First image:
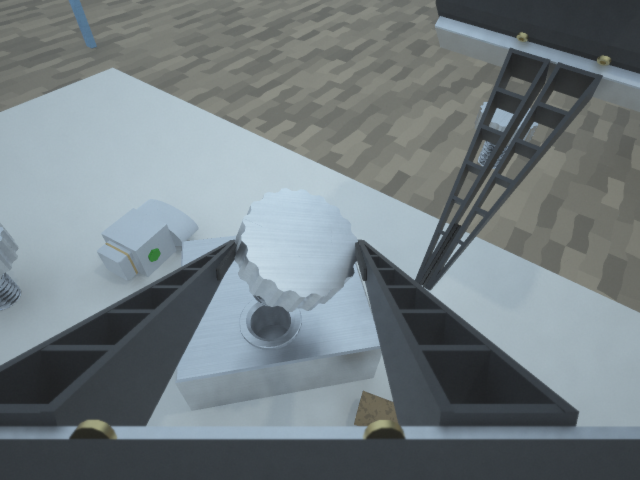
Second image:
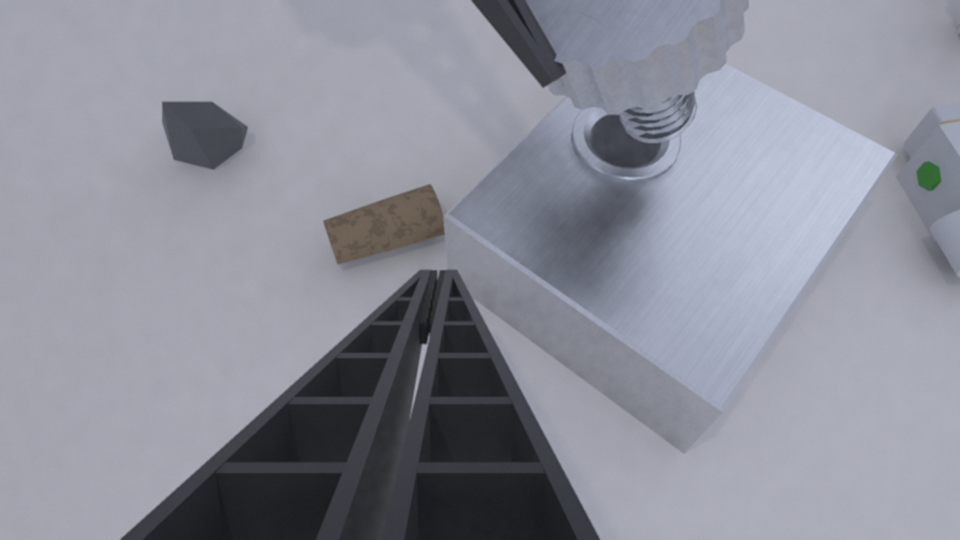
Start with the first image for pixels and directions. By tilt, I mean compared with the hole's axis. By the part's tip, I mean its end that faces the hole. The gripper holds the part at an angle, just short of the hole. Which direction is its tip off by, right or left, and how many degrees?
Left, 17 degrees
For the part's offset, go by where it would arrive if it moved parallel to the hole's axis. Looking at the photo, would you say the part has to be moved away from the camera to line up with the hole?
No
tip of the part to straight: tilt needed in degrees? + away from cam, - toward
-14°
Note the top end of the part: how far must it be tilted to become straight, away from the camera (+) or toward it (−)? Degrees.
14°
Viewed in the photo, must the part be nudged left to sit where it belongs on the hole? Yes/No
Yes
